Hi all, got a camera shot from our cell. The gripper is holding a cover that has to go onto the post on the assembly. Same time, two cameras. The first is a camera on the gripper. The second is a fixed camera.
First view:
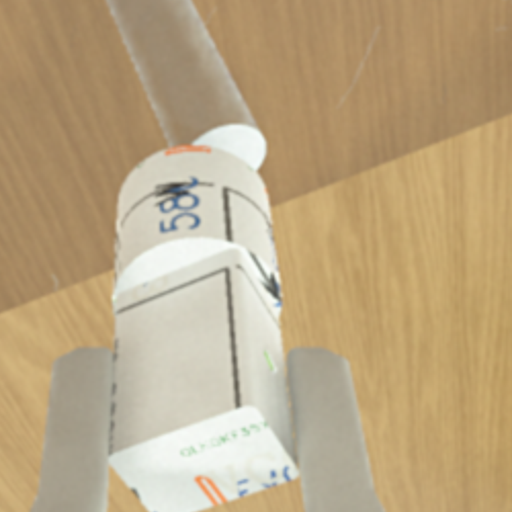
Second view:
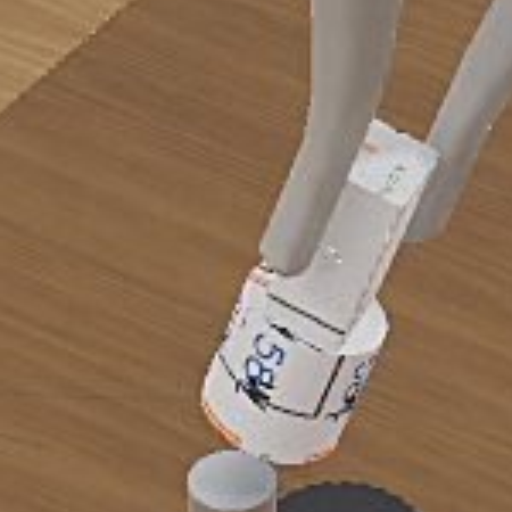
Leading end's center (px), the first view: (192, 206)
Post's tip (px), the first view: (223, 159)
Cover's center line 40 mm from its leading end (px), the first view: (203, 456)
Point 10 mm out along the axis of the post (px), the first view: (249, 213)
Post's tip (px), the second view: (232, 480)
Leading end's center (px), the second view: (268, 416)
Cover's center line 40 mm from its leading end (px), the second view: (377, 166)
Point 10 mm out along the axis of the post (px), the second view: (231, 421)
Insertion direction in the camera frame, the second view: [0.01, 0.65, 0.76]
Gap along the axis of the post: 7.0 mm
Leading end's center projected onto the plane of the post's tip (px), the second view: (268, 457)
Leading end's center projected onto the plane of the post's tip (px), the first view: (176, 168)

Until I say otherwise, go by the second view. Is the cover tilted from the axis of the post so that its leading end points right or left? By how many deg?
Left, 19.3°

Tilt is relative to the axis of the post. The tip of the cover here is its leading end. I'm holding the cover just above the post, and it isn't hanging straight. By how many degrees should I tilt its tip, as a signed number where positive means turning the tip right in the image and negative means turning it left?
19.3°

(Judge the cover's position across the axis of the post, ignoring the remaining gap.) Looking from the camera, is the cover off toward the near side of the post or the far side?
Far side

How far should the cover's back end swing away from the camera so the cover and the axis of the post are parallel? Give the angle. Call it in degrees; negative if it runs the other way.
-2.9

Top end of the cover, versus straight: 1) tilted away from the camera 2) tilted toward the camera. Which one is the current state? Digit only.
1

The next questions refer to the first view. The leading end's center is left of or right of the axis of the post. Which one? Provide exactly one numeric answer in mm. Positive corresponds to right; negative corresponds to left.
-6.0

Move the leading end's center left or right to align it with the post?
Right
